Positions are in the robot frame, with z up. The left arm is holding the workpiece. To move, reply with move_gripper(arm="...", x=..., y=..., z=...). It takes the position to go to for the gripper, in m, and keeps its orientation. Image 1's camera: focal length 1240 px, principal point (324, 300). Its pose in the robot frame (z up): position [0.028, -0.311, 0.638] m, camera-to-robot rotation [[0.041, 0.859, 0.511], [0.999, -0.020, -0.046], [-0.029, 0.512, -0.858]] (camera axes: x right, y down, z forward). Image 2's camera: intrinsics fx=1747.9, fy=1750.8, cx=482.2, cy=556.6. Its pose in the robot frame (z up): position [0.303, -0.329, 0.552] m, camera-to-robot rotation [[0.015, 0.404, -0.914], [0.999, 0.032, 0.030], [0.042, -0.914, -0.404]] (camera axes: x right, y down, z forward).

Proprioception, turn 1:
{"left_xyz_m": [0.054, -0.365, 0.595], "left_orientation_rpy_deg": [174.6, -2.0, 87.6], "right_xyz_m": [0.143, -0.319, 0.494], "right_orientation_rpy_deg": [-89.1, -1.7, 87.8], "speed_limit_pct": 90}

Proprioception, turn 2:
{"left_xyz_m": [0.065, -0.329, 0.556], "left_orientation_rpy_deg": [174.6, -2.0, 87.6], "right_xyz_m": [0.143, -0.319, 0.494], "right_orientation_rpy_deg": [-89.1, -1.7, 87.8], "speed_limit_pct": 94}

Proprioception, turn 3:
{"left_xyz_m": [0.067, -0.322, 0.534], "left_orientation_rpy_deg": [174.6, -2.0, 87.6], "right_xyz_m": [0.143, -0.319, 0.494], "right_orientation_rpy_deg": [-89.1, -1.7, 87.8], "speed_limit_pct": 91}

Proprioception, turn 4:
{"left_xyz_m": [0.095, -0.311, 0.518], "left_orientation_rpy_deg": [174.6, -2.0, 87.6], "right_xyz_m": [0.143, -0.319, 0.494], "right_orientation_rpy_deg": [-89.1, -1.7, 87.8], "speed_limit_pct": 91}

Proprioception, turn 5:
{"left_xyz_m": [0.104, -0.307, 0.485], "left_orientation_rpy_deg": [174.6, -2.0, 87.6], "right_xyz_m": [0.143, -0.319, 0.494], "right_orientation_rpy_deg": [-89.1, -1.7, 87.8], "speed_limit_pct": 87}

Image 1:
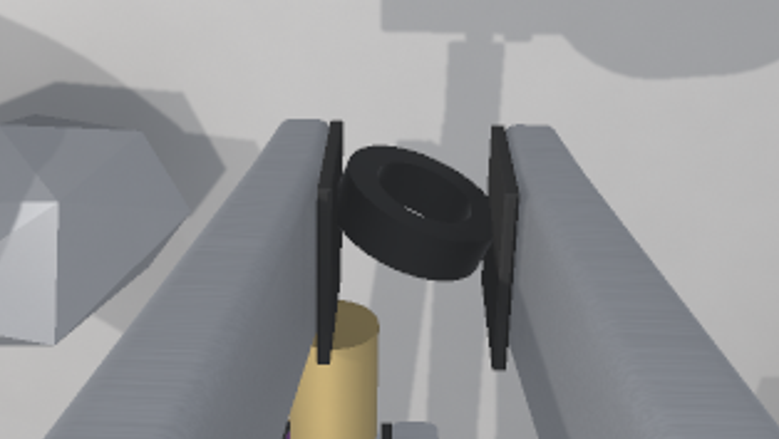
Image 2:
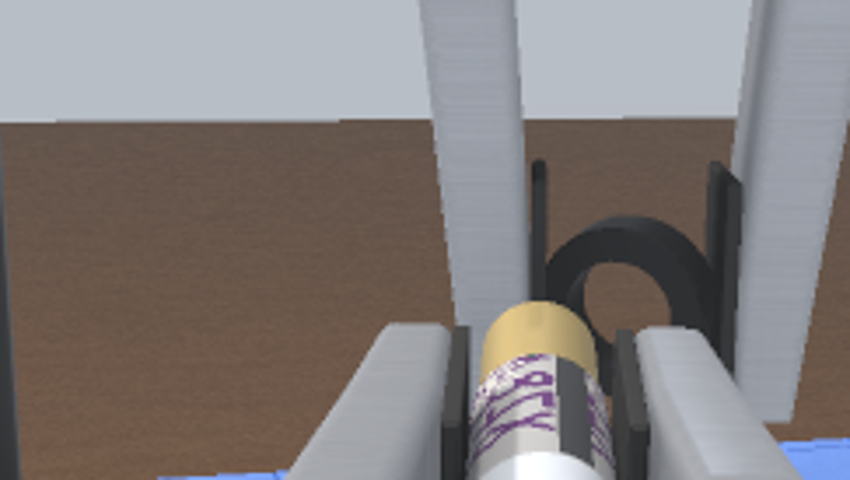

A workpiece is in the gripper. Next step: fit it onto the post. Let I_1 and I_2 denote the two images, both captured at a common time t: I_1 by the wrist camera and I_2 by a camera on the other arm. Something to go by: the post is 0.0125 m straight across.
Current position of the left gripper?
[0.104, -0.307, 0.485]
